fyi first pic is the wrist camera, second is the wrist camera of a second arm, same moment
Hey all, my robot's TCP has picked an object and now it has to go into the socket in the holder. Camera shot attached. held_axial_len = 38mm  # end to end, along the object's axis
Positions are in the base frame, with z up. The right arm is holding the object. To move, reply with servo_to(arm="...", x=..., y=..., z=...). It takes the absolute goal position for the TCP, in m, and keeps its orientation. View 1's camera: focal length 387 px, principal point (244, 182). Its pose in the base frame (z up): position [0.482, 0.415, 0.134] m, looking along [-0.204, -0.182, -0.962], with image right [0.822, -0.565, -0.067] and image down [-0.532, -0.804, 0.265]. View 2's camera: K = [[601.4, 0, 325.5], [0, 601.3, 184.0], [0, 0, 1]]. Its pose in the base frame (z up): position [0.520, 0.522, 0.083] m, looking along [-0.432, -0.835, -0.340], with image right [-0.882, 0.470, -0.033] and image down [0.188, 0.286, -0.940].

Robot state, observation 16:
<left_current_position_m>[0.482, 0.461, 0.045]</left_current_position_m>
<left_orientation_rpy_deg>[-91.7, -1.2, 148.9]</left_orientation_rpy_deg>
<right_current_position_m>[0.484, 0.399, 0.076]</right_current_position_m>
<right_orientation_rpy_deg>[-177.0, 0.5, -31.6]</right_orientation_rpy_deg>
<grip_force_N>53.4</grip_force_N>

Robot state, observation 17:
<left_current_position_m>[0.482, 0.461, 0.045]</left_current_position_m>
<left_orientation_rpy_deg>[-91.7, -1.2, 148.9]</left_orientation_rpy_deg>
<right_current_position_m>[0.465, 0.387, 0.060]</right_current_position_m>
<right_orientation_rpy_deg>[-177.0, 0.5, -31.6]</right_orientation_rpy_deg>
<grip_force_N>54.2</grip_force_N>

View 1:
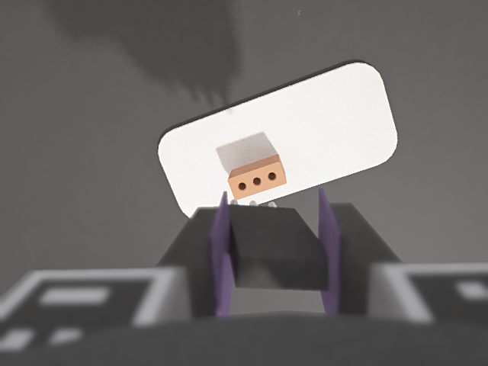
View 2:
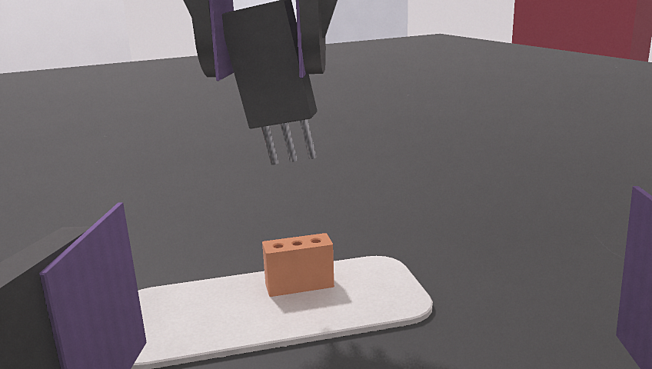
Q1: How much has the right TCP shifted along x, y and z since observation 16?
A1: [-0.019, -0.012, -0.016]
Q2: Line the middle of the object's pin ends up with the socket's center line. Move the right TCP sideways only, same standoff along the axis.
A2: servo_to(arm="right", x=0.465, y=0.387, z=0.060)
